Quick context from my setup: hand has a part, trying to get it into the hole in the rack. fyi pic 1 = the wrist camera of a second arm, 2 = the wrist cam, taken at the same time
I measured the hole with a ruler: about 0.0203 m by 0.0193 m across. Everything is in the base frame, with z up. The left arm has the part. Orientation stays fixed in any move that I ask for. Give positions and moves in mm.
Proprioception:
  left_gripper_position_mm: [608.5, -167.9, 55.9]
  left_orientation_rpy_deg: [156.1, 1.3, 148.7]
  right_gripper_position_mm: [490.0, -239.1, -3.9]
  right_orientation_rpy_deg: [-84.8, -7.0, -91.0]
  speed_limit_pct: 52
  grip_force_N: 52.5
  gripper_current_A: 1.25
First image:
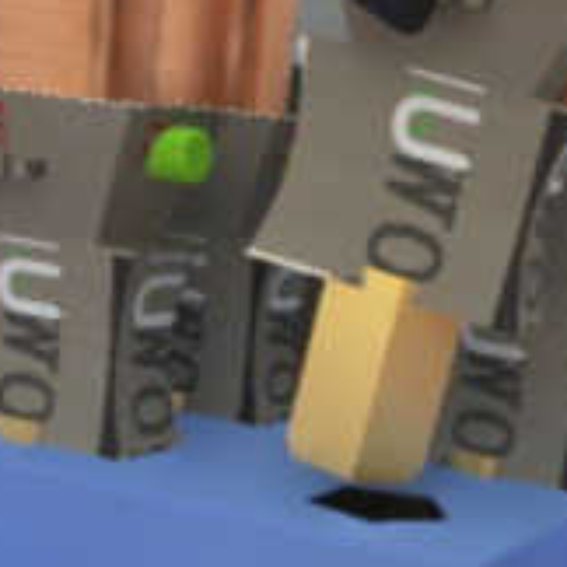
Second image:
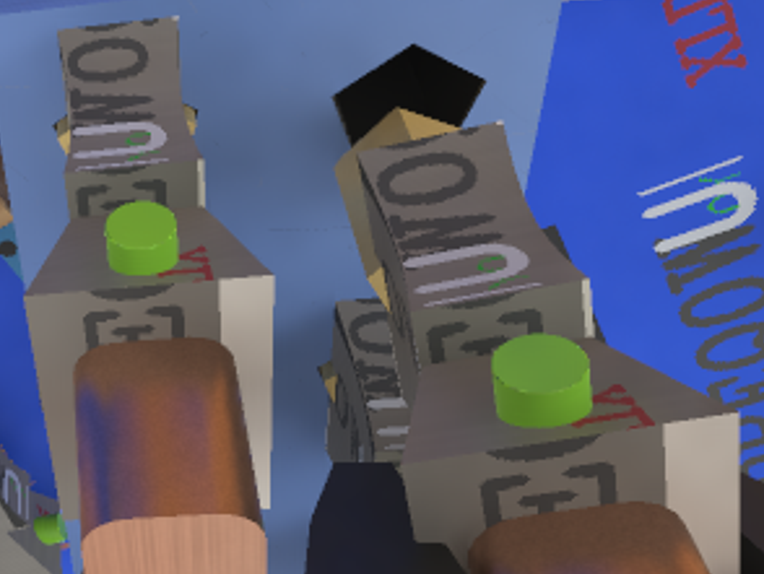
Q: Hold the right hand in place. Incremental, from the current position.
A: [0.0, 0.0, 0.0]
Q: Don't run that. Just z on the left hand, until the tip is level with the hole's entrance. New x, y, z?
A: [608.5, -167.9, 51.4]
